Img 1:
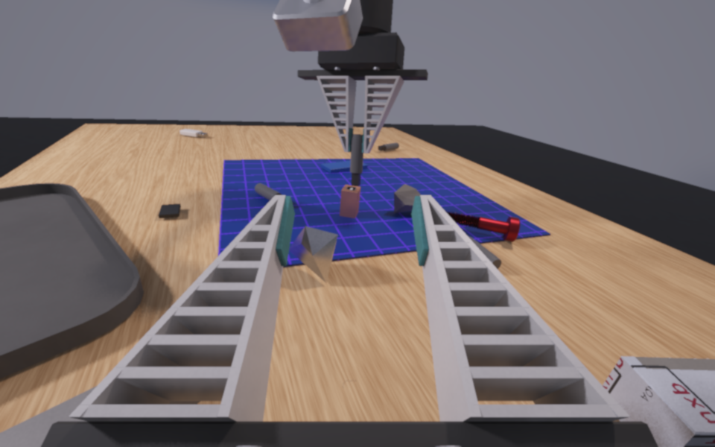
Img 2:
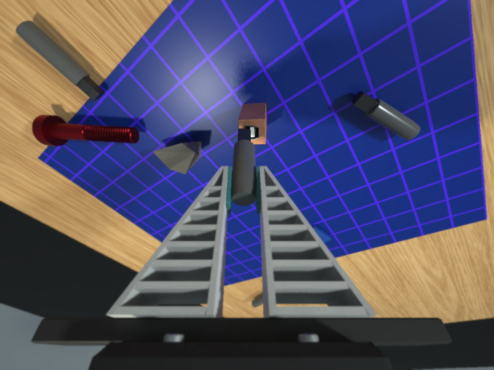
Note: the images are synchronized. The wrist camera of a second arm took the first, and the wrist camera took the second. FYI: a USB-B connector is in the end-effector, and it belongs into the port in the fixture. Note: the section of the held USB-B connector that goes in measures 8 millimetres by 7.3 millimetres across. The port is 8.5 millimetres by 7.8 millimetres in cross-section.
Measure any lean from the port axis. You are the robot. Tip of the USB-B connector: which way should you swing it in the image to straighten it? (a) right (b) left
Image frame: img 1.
b
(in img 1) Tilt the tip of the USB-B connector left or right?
Left
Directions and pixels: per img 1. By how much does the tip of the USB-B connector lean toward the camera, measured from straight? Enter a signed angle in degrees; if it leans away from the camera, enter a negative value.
12°
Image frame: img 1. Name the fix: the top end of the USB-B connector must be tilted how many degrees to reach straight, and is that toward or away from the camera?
12 degrees toward the camera
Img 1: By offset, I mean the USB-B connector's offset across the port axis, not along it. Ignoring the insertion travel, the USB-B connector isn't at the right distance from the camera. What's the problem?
It's too close to the camera.
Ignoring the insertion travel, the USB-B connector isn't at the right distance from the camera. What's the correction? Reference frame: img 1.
Move it farther from the camera.
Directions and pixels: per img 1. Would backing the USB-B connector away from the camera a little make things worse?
No
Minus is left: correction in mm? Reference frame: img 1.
-3.9 mm
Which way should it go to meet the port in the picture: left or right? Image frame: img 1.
Left
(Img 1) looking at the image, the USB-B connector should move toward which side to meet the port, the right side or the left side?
the left side
